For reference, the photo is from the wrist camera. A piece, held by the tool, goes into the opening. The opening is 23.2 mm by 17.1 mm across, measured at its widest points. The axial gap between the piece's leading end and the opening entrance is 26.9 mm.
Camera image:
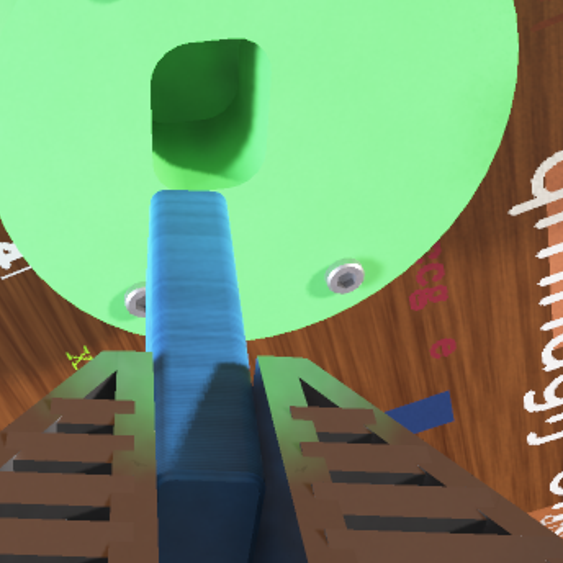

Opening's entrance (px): (210, 120)
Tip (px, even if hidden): (185, 245)
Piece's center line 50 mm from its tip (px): (202, 533)
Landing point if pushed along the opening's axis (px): (154, 136)
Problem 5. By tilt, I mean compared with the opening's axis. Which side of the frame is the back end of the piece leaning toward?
Left
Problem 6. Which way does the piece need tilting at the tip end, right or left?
Left
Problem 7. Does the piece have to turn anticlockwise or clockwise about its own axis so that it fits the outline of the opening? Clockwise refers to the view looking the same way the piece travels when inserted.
Anticlockwise
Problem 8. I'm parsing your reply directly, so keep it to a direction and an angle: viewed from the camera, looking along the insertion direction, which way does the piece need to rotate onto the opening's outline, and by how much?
counterclockwise 5.0°
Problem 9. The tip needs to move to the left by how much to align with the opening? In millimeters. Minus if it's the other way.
-8.3
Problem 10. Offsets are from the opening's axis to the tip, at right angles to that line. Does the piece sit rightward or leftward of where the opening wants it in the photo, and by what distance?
Leftward, 8.3 mm
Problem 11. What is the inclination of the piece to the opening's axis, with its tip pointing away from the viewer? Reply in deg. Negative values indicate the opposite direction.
8.5
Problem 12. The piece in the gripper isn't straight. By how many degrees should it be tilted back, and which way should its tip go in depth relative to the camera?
8.5°, tip toward the camera
